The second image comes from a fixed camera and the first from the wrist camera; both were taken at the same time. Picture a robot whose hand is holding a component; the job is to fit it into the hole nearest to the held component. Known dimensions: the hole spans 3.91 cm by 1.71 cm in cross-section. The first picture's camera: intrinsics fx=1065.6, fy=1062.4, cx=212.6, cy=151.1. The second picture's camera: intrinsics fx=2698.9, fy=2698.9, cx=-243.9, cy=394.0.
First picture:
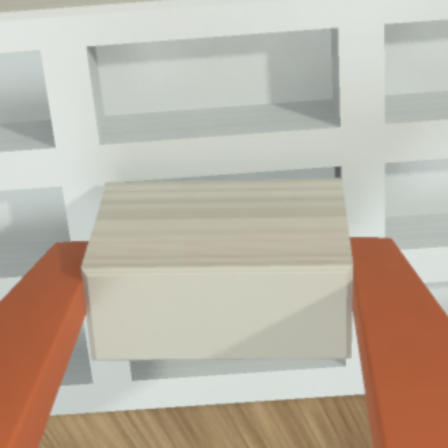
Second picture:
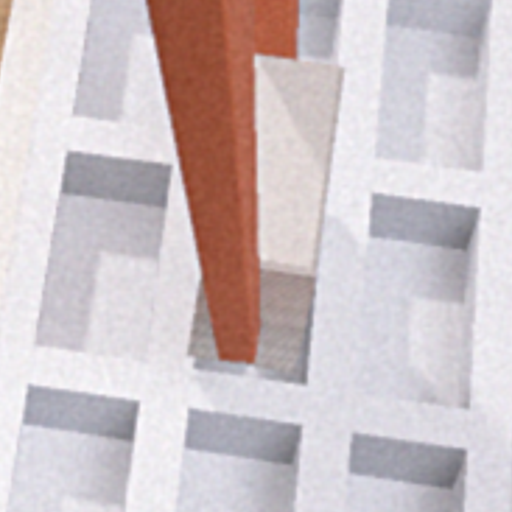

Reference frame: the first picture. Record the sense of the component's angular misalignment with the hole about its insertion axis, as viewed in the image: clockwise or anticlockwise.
clockwise

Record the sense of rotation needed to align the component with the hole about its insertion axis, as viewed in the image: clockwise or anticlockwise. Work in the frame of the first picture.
anticlockwise

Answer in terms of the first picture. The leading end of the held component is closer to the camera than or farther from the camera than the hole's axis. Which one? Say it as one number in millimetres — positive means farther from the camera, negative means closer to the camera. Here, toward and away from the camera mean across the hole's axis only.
-1.3

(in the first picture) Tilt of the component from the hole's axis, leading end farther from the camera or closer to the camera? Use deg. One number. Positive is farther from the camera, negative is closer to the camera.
+1

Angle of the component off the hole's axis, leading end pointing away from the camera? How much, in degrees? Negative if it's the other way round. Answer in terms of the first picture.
+1

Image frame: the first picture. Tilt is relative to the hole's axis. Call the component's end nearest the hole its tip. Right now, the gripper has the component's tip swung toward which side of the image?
Right

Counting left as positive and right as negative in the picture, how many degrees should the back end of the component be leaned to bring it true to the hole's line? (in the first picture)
-4°
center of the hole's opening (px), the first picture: x=226, y=219
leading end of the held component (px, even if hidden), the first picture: x=225, y=220
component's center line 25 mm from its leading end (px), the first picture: x=219, y=305
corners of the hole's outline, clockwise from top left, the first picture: x=104, y=183, x=341, y=166, x=343, y=254, x=116, y=270
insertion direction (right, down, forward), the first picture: [-0.01, -0.45, 0.89]
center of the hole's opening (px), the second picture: x=261, y=275
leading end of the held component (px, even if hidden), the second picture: x=255, y=264
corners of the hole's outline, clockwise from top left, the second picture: x=217, y=170, x=326, y=185, x=306, y=385, x=192, y=369
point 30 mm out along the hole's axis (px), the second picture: x=289, y=151
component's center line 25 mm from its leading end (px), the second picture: x=274, y=169
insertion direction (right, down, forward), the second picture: [0.02, 0.56, 0.83]
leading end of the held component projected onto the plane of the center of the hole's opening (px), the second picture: x=252, y=274
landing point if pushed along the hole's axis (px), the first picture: x=225, y=212
